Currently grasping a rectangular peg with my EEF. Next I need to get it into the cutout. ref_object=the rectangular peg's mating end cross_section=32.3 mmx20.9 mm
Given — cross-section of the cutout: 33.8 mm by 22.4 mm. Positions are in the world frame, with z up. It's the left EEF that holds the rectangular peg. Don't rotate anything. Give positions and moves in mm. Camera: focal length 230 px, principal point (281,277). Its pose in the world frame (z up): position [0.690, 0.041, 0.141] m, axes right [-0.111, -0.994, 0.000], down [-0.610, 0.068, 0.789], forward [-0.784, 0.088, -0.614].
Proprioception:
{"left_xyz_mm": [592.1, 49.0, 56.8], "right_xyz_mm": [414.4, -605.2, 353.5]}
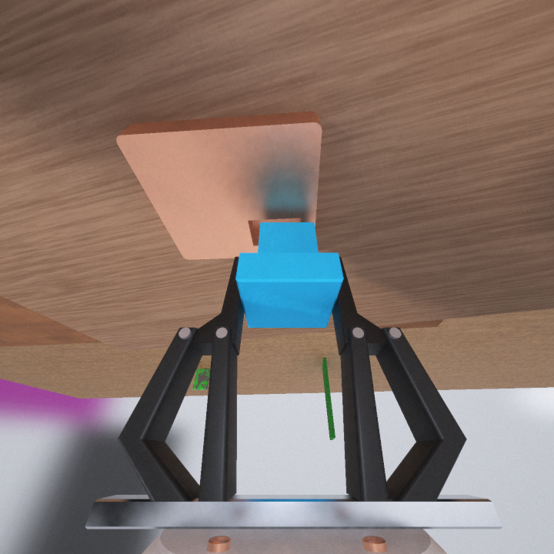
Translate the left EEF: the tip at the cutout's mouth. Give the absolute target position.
[588.9, 56.7, 50.9]
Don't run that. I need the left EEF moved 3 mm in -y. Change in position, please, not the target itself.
[0.0, -3.0, 0.0]
